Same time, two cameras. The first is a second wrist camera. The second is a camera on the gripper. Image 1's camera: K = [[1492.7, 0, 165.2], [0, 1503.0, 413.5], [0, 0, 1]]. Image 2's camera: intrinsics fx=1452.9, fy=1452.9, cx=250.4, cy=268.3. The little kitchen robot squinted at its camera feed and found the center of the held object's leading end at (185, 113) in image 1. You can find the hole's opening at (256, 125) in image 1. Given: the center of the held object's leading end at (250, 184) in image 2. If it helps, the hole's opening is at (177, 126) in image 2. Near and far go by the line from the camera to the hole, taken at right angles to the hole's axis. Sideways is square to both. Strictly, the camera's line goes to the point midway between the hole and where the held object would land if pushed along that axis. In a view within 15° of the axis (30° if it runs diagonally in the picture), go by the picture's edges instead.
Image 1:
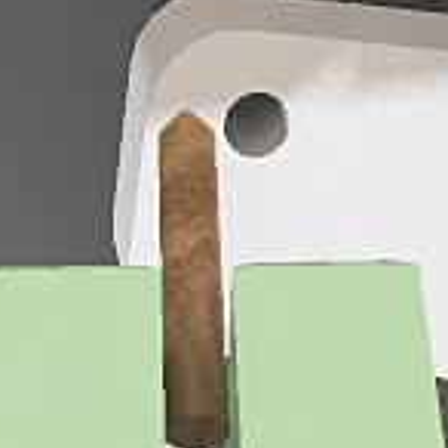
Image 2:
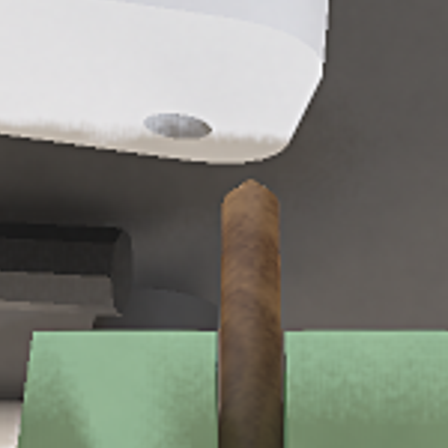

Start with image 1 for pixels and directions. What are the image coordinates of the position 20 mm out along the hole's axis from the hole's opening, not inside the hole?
(297, 198)

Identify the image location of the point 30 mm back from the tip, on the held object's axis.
(195, 396)

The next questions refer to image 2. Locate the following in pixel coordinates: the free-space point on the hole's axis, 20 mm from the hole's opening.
(152, 340)

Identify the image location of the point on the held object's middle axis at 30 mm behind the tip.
(250, 441)

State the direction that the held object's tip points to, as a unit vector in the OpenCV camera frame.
[0.00, -0.70, 0.71]

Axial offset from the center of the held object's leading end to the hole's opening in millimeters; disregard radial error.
3.9 mm

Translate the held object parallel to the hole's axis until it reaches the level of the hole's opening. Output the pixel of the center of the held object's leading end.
(254, 143)

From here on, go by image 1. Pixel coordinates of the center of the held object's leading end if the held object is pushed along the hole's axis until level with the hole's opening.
(180, 101)

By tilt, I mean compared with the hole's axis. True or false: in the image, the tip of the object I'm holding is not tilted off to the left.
True

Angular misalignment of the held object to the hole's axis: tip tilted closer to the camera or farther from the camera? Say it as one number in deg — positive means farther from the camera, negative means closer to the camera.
-25.3

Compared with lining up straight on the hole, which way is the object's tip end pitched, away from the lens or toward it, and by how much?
Toward the lens, 25.3°

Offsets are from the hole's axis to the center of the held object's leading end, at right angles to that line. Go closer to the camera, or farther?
Farther.

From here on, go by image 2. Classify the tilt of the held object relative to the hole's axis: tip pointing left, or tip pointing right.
left
